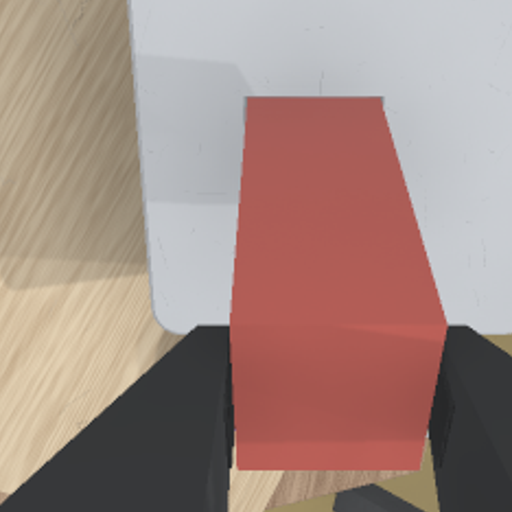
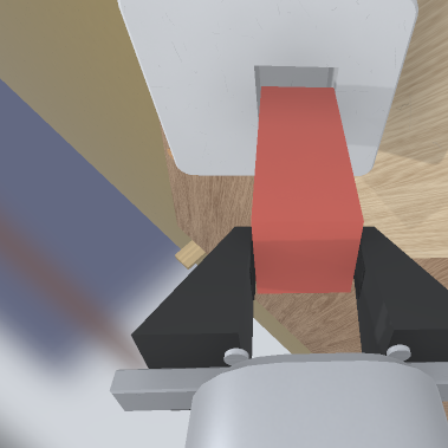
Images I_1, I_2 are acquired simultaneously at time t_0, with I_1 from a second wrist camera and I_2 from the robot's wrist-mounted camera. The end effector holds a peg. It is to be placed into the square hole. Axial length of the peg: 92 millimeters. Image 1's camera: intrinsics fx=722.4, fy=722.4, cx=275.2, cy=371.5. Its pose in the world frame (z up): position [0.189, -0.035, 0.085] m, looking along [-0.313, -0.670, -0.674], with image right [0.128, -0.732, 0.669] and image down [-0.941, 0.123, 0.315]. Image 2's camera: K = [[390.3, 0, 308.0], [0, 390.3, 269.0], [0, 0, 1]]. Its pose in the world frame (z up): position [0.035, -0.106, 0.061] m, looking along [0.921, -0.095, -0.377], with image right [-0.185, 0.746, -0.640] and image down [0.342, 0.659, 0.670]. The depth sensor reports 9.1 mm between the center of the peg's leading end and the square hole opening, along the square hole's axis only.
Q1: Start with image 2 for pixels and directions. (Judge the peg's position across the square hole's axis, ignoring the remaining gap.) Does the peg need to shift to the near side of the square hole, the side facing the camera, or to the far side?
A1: near

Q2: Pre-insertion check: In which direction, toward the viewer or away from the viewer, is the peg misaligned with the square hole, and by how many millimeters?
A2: Away from the viewer, 4 mm

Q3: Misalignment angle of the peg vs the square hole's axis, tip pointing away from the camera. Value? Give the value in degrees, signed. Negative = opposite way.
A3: 16

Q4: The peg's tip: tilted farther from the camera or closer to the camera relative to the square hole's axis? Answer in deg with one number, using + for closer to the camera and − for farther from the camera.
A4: -16
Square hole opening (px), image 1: (311, 168)
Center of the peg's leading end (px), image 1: (311, 159)
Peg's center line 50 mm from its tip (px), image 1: (320, 264)
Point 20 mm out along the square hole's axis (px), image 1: (315, 182)
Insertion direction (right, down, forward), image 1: [0.00, -0.42, 0.91]
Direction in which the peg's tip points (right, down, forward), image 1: [0.00, -0.66, 0.75]
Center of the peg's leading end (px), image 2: (297, 121)
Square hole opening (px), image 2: (295, 101)
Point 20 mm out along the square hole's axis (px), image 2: (296, 132)
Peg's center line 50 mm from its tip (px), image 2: (301, 183)
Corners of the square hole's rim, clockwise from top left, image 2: (254, 65), (338, 67), (330, 132), (259, 130)
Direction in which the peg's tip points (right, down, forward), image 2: [-0.05, -0.74, 0.68]
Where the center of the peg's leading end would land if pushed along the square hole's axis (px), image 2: (296, 108)
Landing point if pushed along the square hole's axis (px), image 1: (310, 154)

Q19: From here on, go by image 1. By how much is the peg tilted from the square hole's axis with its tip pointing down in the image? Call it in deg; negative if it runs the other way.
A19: -16
